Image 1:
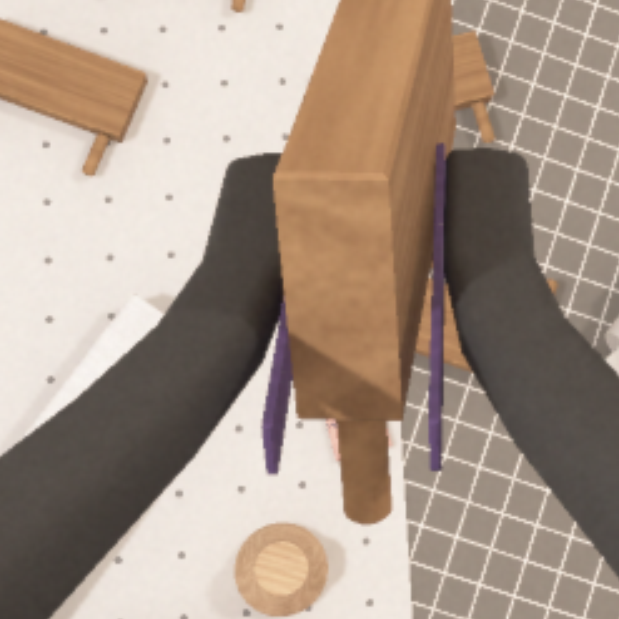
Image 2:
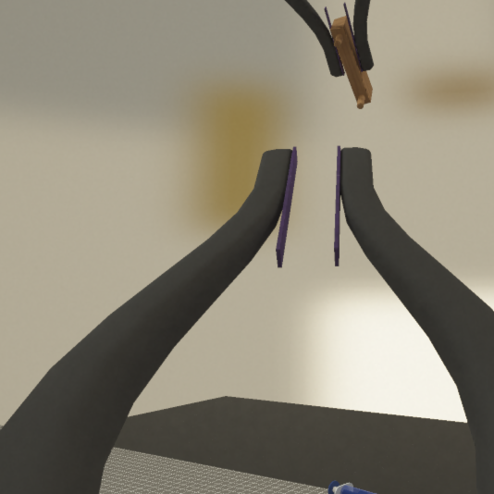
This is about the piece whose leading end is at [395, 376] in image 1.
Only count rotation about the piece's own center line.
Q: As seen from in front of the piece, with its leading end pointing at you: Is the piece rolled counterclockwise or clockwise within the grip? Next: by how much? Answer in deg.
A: counterclockwise, 5°
